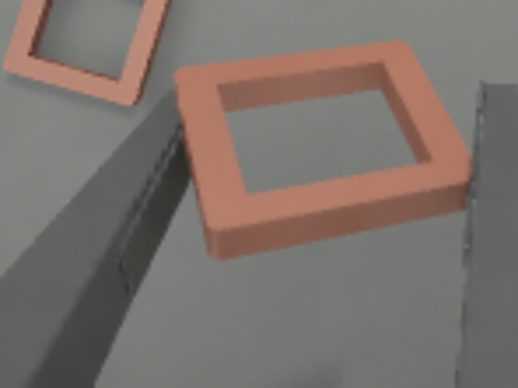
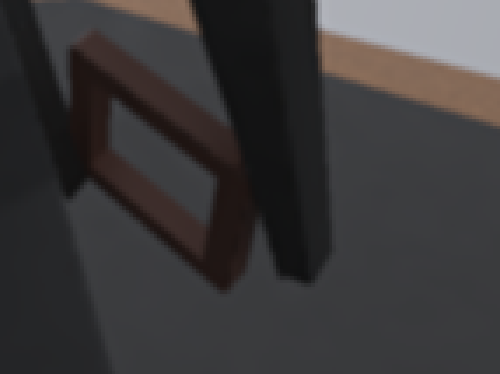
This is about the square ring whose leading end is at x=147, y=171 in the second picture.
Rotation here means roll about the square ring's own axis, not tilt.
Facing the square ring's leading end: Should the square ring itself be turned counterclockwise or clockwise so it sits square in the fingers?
counterclockwise
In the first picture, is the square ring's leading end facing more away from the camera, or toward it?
away
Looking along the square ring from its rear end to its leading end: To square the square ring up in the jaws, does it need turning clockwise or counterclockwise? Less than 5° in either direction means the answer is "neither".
clockwise
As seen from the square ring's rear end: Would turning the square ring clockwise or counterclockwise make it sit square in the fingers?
clockwise
